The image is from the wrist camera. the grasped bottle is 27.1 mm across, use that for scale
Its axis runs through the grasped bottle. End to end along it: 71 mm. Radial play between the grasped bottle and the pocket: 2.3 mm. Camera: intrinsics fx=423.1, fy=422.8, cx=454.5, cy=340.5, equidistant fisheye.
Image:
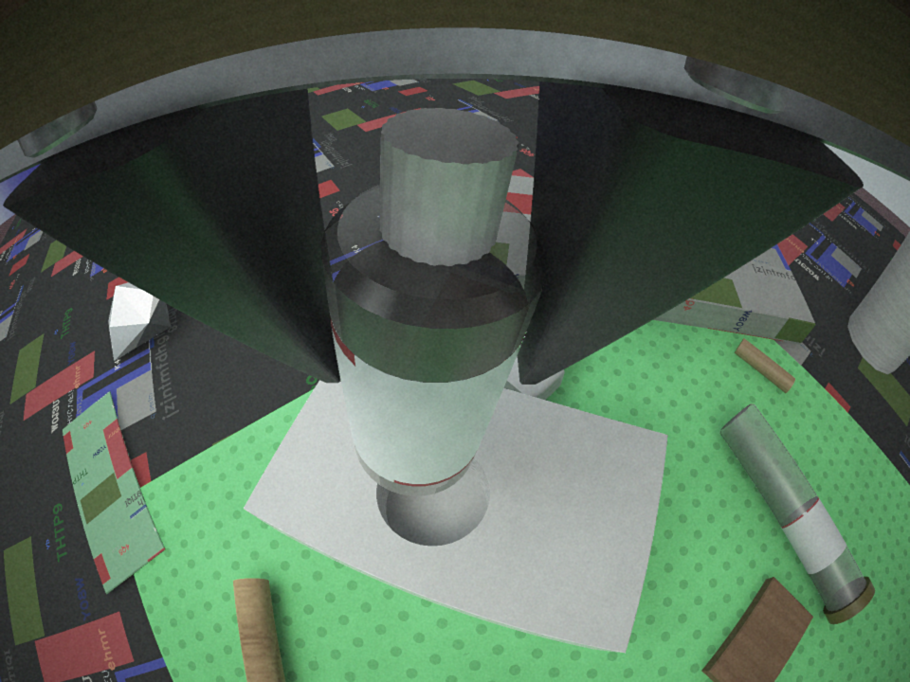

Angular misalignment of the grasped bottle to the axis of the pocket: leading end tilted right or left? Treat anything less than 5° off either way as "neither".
Left

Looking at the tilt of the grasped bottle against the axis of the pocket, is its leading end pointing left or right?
Left

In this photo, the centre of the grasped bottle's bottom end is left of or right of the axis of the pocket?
Left

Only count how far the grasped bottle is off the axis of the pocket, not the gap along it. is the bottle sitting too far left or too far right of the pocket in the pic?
too far left

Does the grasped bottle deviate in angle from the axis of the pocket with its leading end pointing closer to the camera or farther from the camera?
Farther

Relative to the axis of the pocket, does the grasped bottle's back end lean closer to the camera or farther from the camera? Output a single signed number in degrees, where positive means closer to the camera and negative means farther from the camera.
+2

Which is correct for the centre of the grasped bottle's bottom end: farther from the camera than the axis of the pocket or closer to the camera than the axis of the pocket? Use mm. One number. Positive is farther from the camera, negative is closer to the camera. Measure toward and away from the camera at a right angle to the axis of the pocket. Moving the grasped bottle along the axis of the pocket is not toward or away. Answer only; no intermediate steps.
+3.7

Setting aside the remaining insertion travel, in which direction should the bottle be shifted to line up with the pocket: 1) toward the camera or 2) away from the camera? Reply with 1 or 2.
1
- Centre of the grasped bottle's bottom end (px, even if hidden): [415, 441]
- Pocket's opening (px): [432, 490]
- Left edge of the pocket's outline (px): [377, 501]
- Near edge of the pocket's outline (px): [445, 544]
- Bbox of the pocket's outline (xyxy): [376, 439, 490, 546]
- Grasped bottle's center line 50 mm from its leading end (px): [432, 279]
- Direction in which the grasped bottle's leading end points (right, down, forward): [-0.12, 0.61, 0.78]
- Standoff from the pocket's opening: 26.1 mm
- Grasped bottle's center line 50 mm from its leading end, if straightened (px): [379, 277]
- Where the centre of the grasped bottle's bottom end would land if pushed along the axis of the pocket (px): [424, 479]
